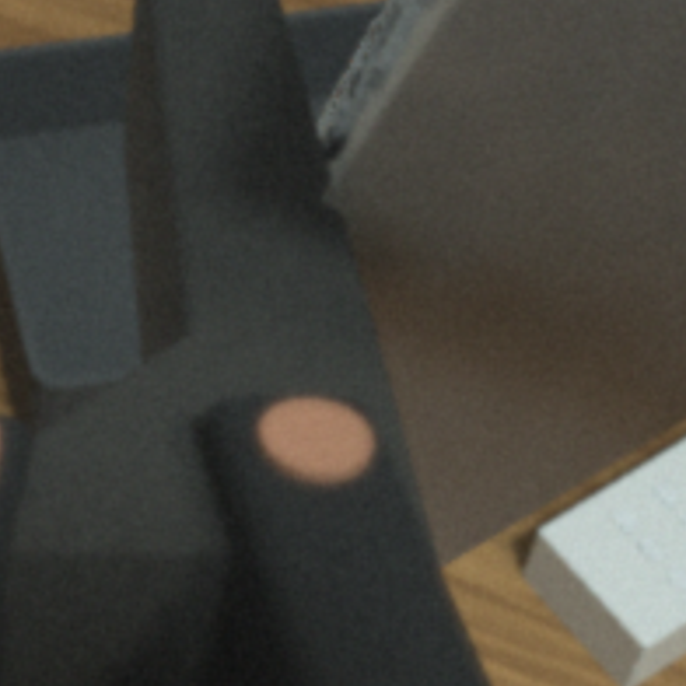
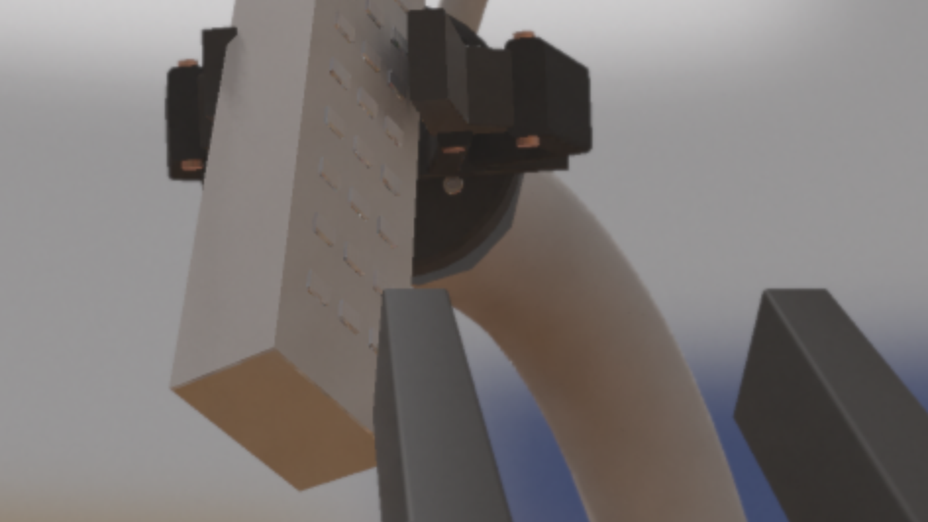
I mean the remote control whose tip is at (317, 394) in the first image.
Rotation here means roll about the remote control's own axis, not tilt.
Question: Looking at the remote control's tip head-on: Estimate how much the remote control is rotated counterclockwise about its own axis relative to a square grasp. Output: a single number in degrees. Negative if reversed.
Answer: 28
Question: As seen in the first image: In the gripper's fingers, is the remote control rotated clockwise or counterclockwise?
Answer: clockwise
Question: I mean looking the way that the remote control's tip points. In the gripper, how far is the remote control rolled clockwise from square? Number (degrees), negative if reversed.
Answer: 28
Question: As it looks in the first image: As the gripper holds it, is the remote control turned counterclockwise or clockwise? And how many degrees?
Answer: clockwise, 28°
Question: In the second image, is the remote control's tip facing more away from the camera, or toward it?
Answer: toward
